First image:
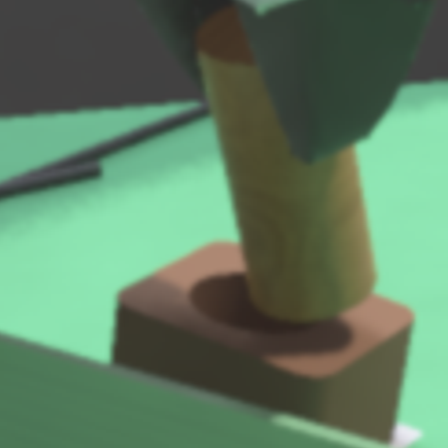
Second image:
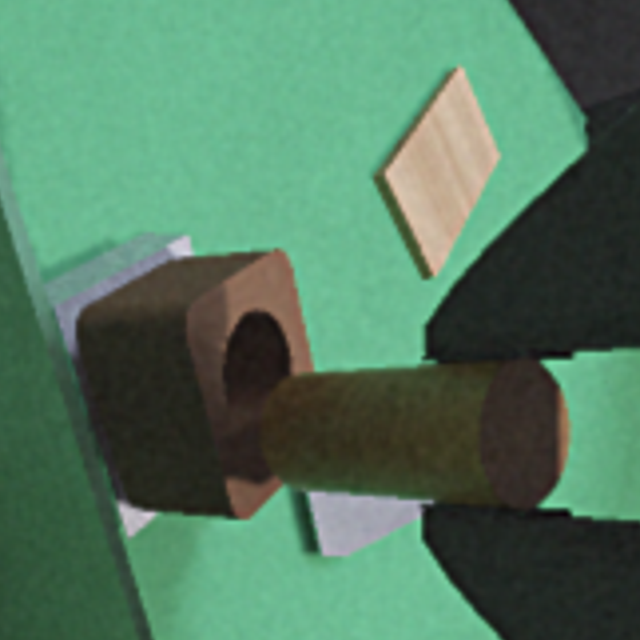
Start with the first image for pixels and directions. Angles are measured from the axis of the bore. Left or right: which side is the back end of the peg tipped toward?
Left
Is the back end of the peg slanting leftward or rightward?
It slants leftward.
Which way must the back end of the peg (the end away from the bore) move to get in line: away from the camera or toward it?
Away from the camera
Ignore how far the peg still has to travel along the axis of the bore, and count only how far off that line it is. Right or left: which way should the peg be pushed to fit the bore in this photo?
It should be pushed to the left.
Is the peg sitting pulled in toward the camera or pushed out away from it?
Pulled in toward the camera, 6.0 mm.
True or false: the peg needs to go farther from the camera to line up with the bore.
True
